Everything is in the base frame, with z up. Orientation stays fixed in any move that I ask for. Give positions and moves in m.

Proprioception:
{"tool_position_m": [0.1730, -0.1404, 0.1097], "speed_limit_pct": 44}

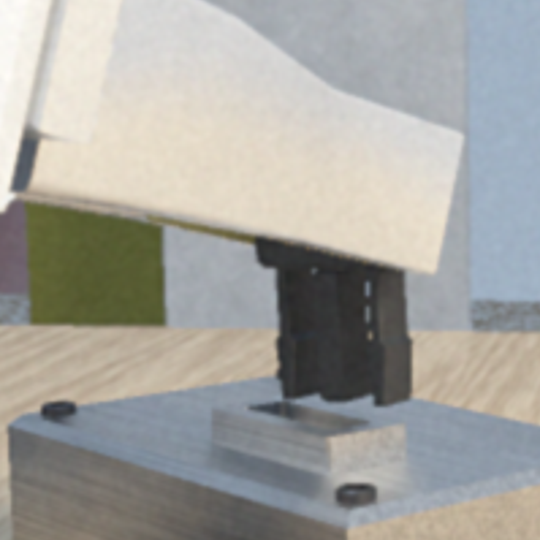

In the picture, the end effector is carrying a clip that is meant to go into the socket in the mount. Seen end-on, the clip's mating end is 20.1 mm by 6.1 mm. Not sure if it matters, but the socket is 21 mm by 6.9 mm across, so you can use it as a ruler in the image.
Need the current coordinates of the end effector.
[0.1730, -0.1404, 0.1097]

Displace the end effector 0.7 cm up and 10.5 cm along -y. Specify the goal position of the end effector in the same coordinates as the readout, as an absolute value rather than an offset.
[0.1730, -0.2454, 0.1167]
